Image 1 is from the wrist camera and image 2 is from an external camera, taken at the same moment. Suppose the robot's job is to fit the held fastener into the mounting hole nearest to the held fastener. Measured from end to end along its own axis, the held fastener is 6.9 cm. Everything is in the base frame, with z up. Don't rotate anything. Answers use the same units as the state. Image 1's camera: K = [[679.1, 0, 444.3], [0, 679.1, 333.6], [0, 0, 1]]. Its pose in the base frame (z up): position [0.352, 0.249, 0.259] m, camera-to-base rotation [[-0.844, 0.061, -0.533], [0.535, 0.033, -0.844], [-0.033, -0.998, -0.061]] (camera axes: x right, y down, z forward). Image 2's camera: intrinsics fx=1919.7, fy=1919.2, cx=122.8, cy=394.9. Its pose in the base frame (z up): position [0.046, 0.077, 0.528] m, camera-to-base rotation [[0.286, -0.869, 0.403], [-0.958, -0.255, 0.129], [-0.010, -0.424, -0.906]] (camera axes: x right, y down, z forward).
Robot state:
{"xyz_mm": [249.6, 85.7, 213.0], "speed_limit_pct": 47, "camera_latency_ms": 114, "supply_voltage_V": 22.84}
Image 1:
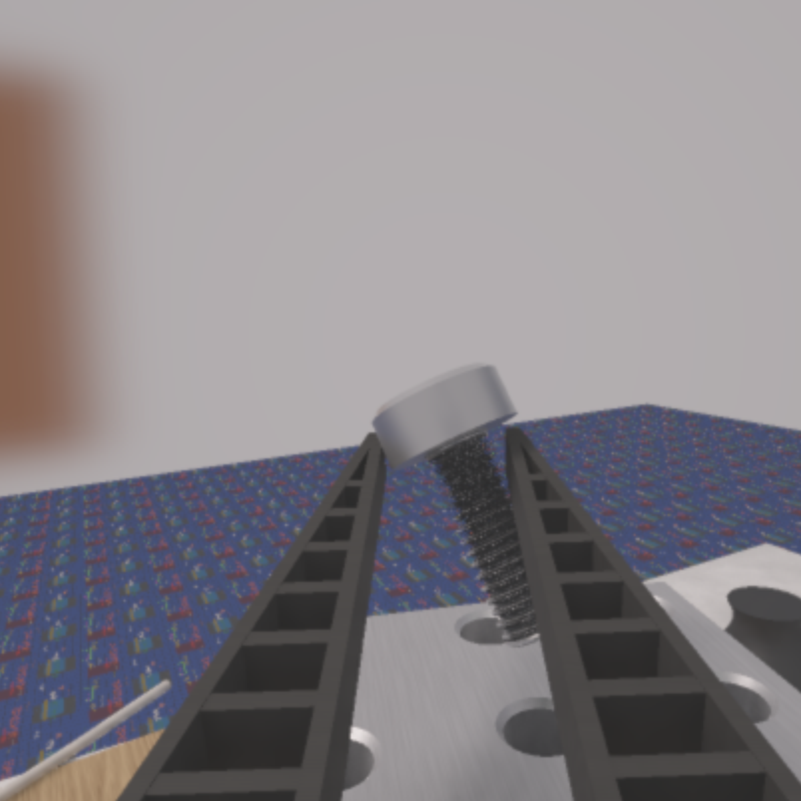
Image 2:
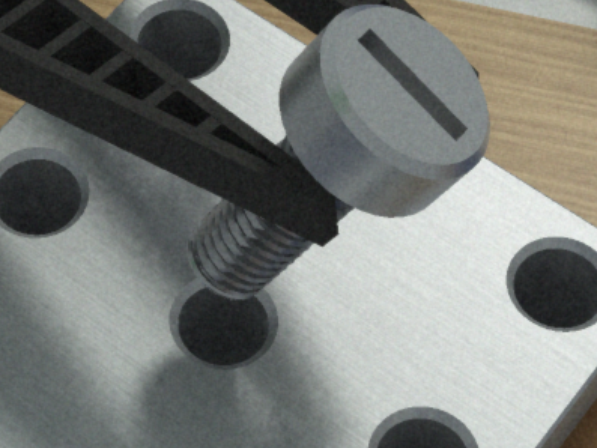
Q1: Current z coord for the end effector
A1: 213.0

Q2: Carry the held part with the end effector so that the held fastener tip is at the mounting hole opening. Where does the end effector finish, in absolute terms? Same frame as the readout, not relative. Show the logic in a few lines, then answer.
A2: Now at [249.6, 85.7, 213.0]
Move by [-0.5, -0.9, -26.0]
x: 249.6 - 0.5 = 249.1
y: 85.7 - 0.9 = 84.8
z: 213.0 - 26.0 = 187.0
Final answer: [249.1, 84.8, 187.0]

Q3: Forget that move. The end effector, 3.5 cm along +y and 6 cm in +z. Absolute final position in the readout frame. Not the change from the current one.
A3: [249.6, 120.7, 273.0]
